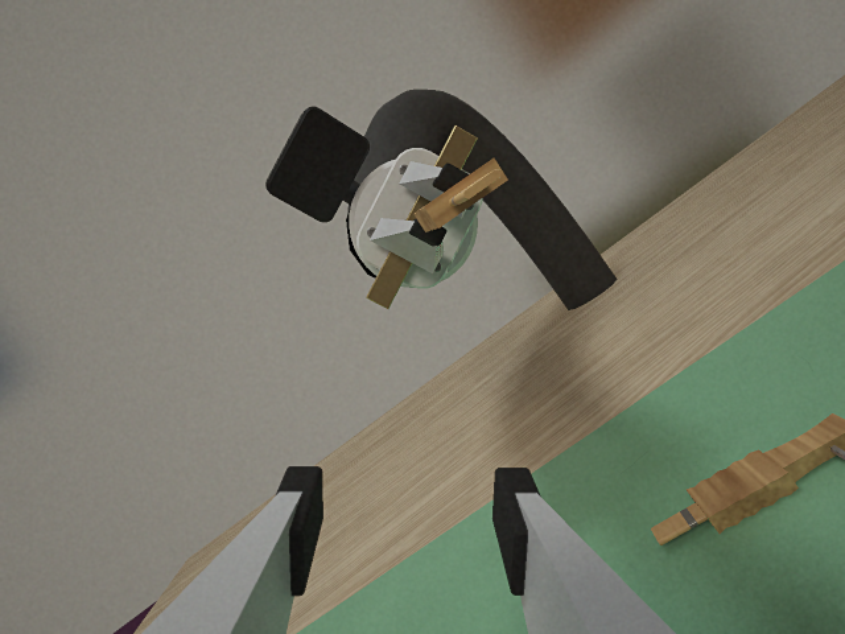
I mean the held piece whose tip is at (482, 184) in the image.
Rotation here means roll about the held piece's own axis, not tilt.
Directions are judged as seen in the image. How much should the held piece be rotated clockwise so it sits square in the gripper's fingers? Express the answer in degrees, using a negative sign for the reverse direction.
-27.5

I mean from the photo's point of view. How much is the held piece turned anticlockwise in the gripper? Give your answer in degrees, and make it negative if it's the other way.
-27.5

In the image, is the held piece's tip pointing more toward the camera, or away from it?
Toward

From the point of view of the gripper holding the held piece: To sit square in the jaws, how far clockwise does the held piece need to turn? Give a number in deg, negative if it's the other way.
27.5
